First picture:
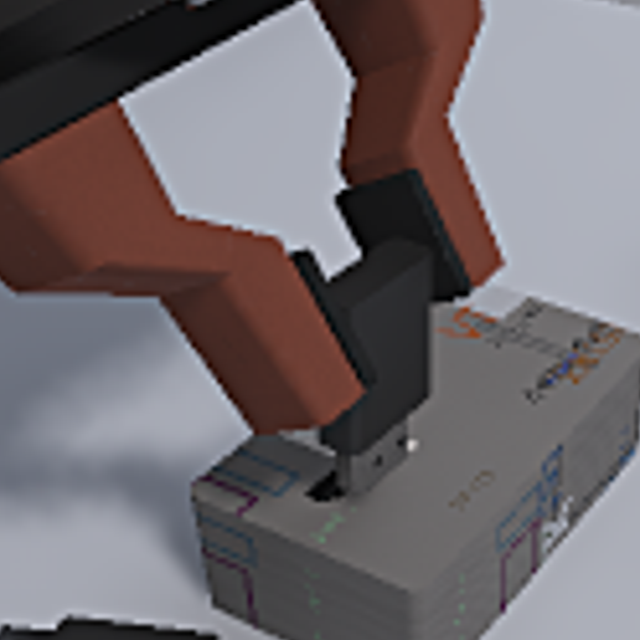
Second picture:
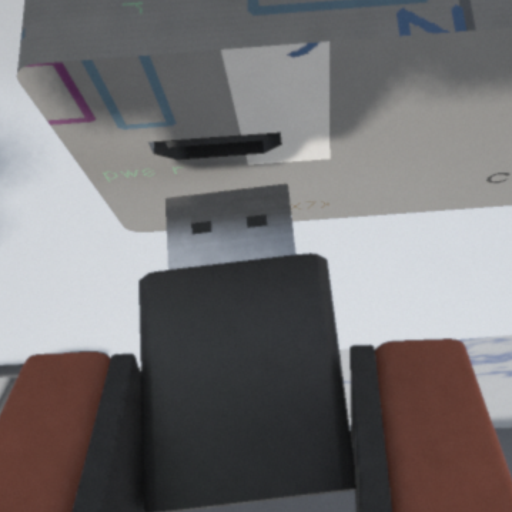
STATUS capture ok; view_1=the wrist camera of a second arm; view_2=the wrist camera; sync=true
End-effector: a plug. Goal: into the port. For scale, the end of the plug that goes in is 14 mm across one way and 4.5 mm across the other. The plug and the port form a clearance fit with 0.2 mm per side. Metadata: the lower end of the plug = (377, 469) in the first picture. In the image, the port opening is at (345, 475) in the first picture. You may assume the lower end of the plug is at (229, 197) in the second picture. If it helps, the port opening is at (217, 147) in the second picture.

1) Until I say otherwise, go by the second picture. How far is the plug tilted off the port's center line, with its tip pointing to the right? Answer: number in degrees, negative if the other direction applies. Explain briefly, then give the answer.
Tip at (229, 197)
30 mm back along its center line: (250, 470)
If it were straight, that would be at (236, 472)
The difference has a component of 14.0 px to the right
At about 10.05 px/mm, that's 14.0 / 10.05 = 1.4 mm
Its tail end leans asin(1.4 / 30) = 3° that way, so its tip points to the left
Answer: -3
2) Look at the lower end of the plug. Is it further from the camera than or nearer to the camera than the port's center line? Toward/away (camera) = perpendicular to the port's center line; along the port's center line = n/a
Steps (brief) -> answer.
The second picture: tip at (229, 197), port at (217, 147)
The first picture: tip at (377, 469), port at (345, 475)
Let g be the gap along the axis, d the offset away from the second picture's camera, and s the offset to the right in the second picture
s ≈ 1.2 mm
In the second picture it looks 5.8 mm out along the axis: 0.89 g + 0.46 d = 5.8
In the first picture it looks 0.7 mm out along the axis: 0.77 g - 0.45 d + 0.44 s = 0.7
Solving: g = 3.6 mm, d = 5.7 mm
Answer: Further
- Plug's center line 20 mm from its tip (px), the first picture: (375, 354)
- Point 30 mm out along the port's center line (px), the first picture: (331, 306)
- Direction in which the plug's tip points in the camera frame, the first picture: [-0.07, 0.75, 0.66]
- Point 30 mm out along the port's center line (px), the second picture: (223, 429)
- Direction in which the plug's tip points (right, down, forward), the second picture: [-0.11, -0.91, 0.39]
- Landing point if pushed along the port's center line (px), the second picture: (228, 169)
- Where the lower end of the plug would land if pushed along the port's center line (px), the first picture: (378, 487)
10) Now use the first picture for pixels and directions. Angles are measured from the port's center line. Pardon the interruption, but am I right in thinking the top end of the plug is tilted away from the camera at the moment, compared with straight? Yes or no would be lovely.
Yes
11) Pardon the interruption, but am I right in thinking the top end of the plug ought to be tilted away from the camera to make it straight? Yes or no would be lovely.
No
